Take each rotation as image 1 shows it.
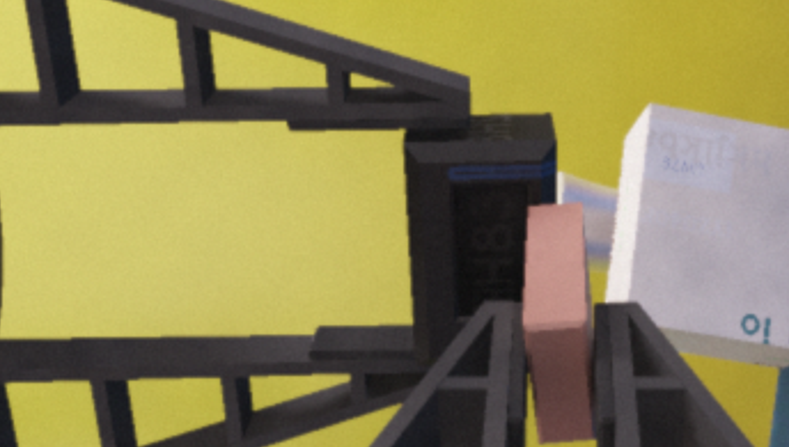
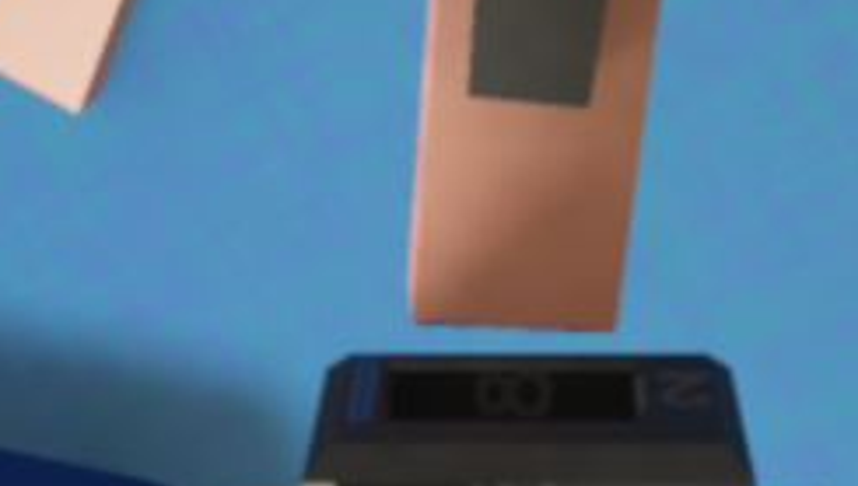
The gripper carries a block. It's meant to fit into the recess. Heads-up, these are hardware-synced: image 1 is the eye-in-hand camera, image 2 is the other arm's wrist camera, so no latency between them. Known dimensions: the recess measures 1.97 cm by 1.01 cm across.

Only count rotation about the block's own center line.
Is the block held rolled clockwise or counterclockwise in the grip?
Counterclockwise

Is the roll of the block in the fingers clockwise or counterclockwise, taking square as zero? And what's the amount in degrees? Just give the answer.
5.6 deg counterclockwise
